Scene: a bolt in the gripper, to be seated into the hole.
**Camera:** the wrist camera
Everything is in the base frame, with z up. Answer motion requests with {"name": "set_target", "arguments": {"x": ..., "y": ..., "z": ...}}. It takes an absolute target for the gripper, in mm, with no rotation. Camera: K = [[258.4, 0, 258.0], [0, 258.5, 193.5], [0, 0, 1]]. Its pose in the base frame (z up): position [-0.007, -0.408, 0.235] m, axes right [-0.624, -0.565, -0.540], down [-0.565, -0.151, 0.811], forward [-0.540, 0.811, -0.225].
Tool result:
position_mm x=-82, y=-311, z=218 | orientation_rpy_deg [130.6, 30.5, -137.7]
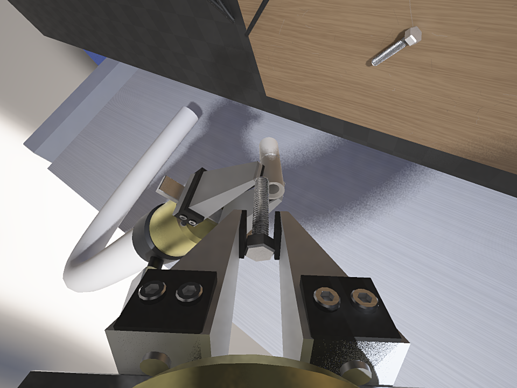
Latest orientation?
[130.6, 30.5, -137.7]

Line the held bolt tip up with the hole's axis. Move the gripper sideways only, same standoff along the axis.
{"name": "set_target", "arguments": {"x": -100, "y": -308, "z": 221}}
